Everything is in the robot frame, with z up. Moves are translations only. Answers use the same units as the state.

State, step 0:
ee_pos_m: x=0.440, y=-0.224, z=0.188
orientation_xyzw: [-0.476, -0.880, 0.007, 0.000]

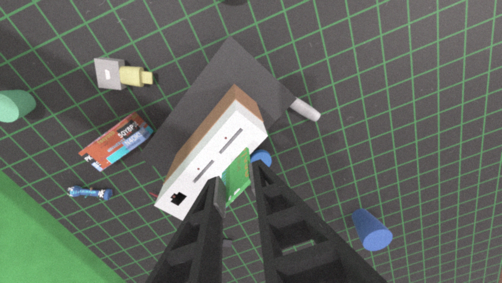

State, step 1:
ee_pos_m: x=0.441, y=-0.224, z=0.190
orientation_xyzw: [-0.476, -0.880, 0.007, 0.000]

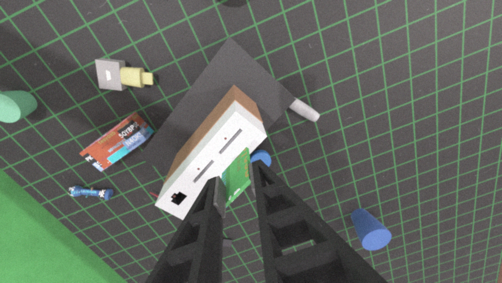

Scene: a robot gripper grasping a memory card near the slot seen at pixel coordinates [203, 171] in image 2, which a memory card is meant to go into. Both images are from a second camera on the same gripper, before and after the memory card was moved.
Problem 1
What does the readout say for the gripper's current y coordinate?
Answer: -0.224 m
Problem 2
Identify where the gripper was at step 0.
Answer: x=0.440, y=-0.224, z=0.188
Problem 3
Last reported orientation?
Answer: [-0.476, -0.880, 0.007, 0.000]
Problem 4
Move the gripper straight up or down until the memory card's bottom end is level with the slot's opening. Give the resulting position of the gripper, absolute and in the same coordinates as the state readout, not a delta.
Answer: x=0.441, y=-0.224, z=0.165
